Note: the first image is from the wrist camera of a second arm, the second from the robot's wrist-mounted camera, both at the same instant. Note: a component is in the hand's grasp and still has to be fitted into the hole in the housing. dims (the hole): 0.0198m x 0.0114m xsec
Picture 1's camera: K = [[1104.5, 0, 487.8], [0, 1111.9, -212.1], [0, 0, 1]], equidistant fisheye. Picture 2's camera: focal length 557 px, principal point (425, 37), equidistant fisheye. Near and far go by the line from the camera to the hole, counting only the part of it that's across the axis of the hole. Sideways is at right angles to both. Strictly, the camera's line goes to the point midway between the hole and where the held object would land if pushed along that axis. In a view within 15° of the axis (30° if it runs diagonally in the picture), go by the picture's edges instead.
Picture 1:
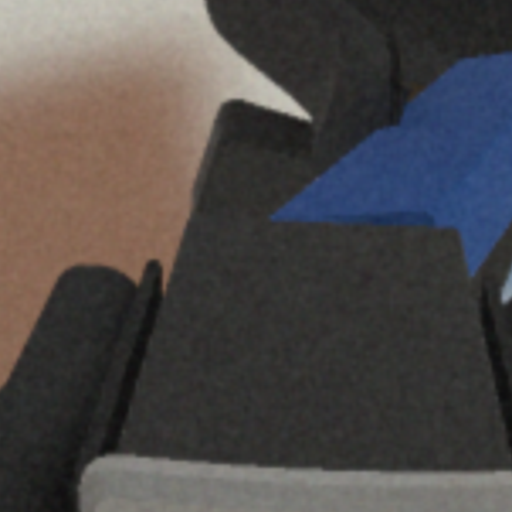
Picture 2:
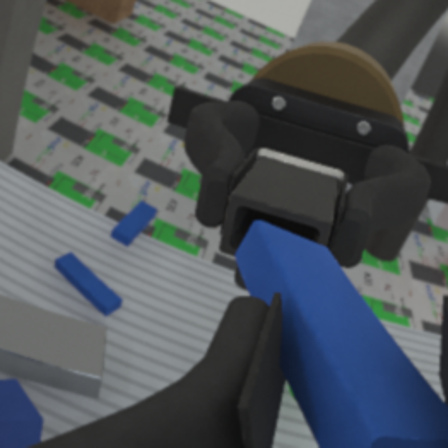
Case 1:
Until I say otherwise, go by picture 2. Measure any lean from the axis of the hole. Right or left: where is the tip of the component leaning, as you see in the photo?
left
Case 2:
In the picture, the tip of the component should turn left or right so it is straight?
right
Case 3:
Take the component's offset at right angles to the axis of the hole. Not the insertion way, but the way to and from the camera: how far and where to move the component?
1.7 mm farther from the camera
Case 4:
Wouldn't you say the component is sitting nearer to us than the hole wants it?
Yes
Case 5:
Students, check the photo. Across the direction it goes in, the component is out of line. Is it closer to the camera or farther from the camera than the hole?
Closer
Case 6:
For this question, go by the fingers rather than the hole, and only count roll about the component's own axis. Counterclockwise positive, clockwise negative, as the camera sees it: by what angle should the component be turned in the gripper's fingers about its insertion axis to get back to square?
33°
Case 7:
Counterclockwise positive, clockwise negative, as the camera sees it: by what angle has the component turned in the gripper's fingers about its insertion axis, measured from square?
-33°
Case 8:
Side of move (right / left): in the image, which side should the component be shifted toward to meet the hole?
Left
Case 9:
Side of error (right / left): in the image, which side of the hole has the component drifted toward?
Right
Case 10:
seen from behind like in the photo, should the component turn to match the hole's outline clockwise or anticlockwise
anticlockwise
